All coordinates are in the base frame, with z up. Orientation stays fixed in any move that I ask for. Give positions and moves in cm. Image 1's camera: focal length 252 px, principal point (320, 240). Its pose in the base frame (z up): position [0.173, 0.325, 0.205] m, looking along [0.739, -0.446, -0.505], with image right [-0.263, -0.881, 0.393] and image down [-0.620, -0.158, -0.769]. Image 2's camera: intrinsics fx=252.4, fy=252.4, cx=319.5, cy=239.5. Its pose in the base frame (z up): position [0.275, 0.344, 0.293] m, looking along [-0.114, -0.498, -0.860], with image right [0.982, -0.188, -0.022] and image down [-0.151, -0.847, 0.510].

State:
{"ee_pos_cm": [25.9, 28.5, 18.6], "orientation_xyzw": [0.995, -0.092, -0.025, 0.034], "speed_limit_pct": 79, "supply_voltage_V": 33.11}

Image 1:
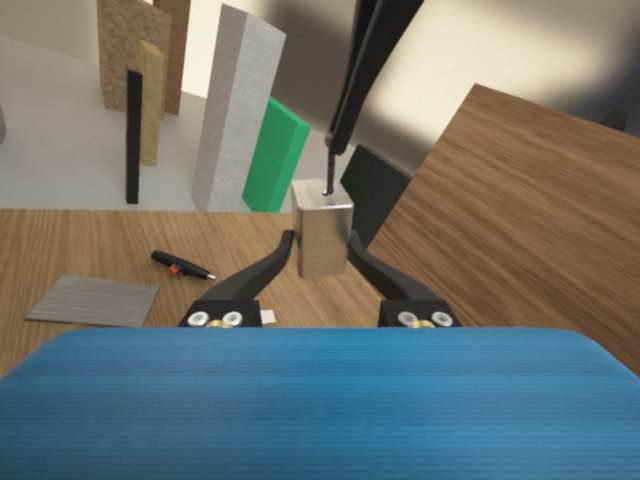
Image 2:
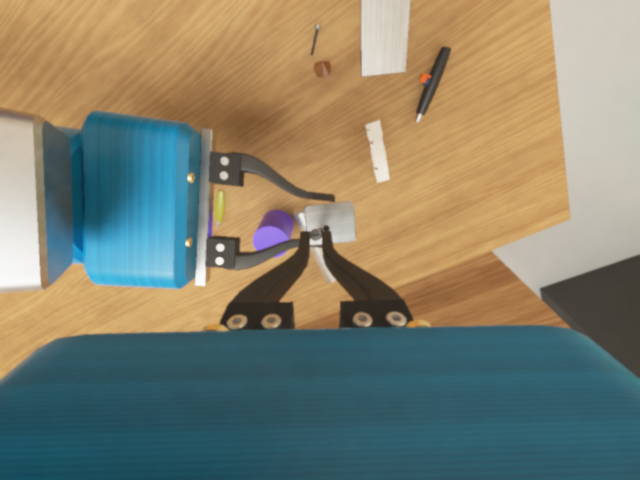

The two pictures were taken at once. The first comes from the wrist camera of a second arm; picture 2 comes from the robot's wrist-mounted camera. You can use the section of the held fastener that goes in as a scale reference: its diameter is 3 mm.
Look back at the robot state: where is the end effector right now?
[25.9, 28.5, 18.6]
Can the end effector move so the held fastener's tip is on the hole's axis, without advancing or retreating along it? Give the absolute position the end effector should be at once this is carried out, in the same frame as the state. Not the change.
[26.2, 28.5, 18.6]
